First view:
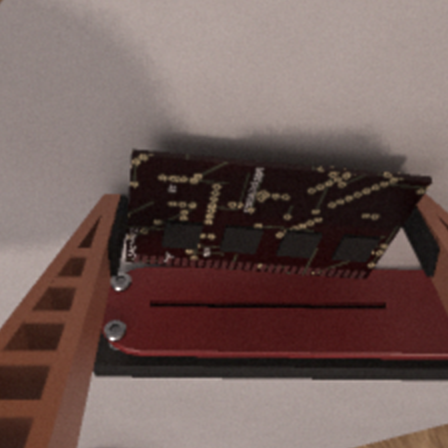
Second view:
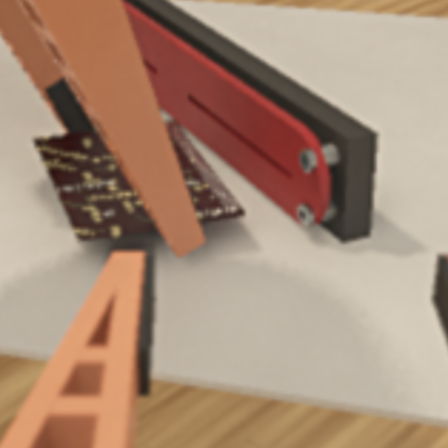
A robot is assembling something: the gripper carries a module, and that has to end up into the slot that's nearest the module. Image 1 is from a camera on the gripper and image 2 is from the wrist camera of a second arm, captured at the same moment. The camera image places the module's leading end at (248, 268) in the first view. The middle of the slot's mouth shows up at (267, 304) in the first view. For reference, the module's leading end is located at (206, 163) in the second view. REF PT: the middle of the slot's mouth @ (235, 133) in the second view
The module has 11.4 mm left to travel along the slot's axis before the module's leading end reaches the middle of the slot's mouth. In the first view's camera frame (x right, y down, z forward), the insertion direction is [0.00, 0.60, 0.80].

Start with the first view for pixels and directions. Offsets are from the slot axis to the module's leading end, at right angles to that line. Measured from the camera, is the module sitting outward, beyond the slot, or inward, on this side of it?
Outward
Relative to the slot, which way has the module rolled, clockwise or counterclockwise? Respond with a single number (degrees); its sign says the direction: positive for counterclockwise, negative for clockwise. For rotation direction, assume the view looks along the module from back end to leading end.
+1
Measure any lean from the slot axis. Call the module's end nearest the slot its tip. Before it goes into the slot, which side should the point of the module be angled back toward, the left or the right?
It should be angled back toward the right.
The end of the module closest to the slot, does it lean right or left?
It leans left.
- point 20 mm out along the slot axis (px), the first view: (274, 265)
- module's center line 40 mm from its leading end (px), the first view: (284, 169)
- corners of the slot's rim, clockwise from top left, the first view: (152, 299), (383, 302), (384, 309), (151, 306)
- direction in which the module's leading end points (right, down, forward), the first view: [-0.14, 0.59, 0.79]
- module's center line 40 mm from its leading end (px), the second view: (57, 184)
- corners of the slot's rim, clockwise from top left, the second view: (188, 93), (291, 173), (291, 181), (188, 100)
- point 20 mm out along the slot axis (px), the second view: (168, 147)
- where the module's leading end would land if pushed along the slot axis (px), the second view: (245, 155)
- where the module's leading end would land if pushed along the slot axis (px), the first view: (246, 290)
